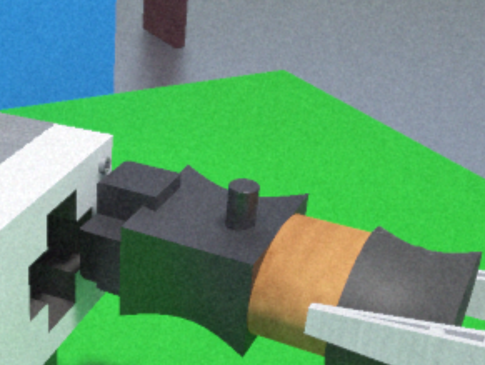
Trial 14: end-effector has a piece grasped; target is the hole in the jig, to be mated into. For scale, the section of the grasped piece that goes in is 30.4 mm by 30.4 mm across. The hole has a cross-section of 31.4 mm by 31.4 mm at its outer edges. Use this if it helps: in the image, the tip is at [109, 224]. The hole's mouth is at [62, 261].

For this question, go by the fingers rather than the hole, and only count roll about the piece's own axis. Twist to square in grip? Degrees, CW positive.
+17°

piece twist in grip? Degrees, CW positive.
-17°

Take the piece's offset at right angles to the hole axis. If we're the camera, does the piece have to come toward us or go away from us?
toward us

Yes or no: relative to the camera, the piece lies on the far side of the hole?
Yes

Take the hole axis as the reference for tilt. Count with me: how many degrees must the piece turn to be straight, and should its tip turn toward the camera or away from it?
3 degrees, toward the camera.

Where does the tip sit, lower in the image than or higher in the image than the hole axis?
Higher

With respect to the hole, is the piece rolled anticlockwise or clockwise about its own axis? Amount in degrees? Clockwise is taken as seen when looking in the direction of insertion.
Anticlockwise, 2°

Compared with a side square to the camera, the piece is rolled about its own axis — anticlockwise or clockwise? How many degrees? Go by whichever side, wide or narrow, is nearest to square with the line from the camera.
Anticlockwise, 34°
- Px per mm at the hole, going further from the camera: 1.7
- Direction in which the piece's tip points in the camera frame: [-0.85, -0.26, 0.46]
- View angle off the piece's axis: 66°
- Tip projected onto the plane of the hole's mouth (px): [100, 222]
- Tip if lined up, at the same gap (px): [71, 264]
